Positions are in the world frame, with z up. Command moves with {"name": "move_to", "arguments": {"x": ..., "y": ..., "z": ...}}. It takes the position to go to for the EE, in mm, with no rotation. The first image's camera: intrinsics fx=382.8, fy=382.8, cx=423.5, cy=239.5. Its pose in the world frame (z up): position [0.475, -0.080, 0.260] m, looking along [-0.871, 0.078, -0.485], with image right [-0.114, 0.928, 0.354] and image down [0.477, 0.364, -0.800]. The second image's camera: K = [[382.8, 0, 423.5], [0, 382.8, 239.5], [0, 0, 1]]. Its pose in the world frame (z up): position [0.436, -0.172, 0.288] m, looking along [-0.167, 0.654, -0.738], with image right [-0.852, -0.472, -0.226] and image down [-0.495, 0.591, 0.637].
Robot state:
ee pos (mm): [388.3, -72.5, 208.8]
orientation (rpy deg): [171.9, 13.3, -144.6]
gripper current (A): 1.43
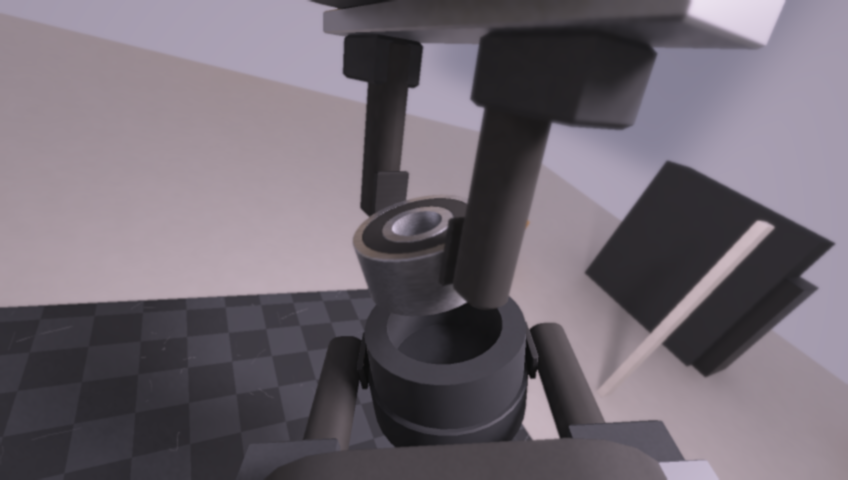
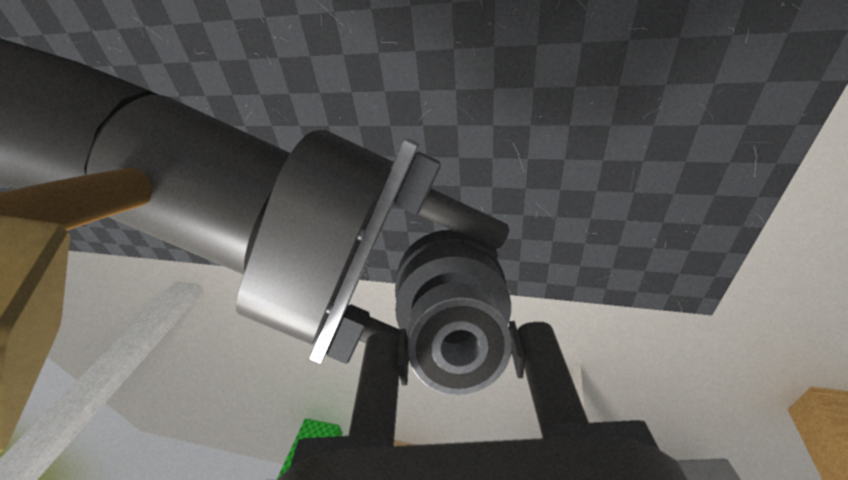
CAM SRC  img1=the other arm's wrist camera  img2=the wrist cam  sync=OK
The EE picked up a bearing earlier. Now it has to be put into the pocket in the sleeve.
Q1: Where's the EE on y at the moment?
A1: -72.5

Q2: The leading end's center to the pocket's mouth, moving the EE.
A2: {"name": "move_to", "arguments": {"x": 385.5, "y": -61.9, "z": 192.8}}
